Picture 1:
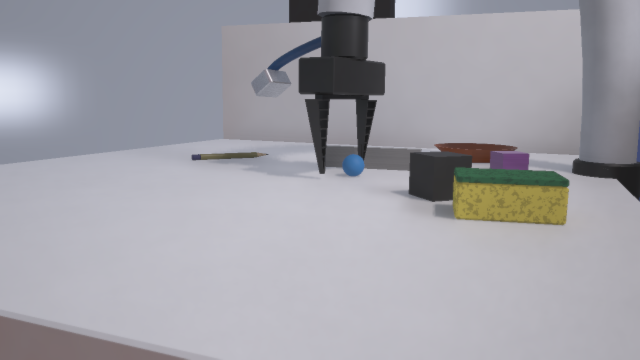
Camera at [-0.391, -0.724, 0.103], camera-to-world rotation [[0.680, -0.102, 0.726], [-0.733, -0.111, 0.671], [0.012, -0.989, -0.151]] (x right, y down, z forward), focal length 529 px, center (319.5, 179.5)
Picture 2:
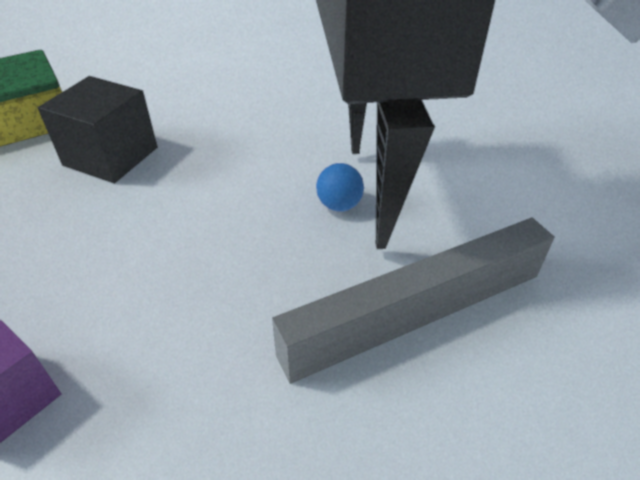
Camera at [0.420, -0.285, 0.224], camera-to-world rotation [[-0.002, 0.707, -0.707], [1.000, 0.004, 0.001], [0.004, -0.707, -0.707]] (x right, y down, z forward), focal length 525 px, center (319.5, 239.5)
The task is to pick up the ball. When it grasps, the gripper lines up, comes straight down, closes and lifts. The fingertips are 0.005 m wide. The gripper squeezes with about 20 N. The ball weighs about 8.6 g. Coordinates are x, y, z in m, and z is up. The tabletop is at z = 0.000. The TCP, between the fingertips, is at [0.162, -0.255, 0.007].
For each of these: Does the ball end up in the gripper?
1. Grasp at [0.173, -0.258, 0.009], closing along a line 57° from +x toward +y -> Yes.
